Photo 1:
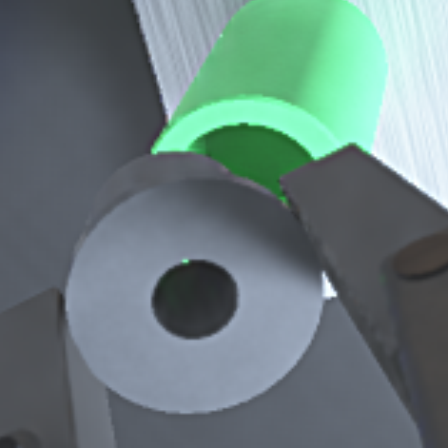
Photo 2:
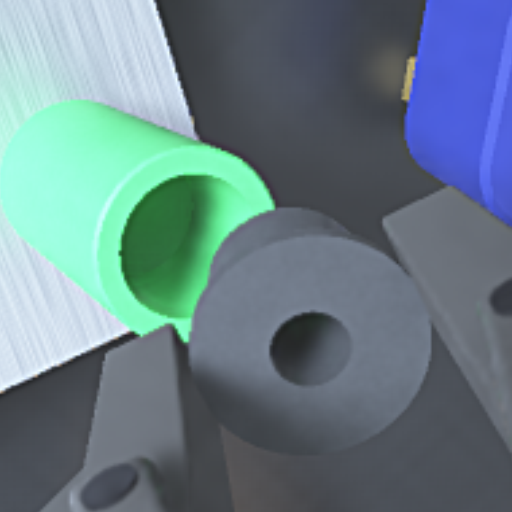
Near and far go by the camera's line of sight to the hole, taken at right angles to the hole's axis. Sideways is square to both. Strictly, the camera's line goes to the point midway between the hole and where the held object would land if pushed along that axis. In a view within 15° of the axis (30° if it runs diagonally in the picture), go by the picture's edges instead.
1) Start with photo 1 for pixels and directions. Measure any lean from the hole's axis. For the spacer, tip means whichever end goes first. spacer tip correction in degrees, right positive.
16.7

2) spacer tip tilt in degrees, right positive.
-16.7

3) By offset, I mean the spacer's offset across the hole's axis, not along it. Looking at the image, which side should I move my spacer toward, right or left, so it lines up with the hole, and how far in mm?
Right, 5.6 mm

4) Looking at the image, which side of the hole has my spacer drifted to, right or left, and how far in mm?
Left, 5.6 mm

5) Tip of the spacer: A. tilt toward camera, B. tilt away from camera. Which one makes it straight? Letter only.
A

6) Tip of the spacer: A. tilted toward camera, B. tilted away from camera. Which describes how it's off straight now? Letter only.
B

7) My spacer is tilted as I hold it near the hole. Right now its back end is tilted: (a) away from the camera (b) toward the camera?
b
